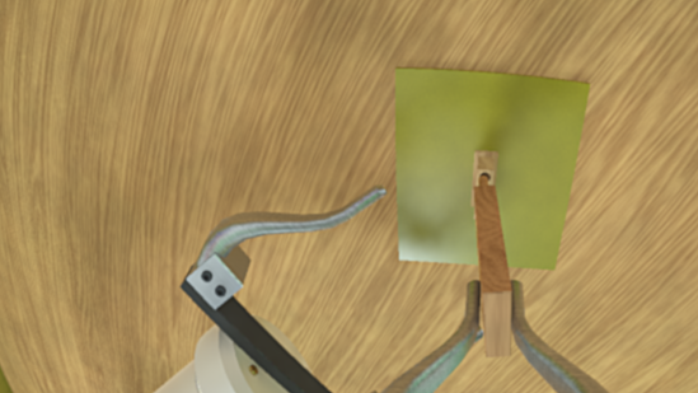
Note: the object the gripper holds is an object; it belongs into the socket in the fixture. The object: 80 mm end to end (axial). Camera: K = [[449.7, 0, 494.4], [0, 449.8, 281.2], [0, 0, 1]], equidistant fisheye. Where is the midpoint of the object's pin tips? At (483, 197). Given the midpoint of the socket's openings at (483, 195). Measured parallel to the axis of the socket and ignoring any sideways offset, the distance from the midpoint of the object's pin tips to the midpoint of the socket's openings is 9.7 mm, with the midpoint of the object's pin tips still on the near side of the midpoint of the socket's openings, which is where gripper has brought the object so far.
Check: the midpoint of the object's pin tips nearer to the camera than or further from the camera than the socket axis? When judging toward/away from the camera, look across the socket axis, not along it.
Nearer

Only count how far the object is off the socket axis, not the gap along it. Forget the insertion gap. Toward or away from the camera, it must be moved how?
Away from the camera

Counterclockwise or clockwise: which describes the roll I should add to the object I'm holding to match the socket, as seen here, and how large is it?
Clockwise, 6°.

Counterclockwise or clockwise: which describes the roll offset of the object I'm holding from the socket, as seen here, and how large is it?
Counterclockwise, 6°.

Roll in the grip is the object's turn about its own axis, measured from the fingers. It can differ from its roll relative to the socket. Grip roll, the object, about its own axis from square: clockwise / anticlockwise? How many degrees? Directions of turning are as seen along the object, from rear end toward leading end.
Anticlockwise, 1°

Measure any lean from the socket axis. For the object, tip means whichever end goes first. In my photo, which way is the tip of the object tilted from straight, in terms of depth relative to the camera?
Toward the camera

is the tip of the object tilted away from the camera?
no

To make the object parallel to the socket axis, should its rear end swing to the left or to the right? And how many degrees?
Left, 4°
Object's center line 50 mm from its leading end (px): (491, 267)
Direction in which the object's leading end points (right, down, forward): [-0.08, -0.66, 0.75]
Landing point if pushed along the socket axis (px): (483, 188)
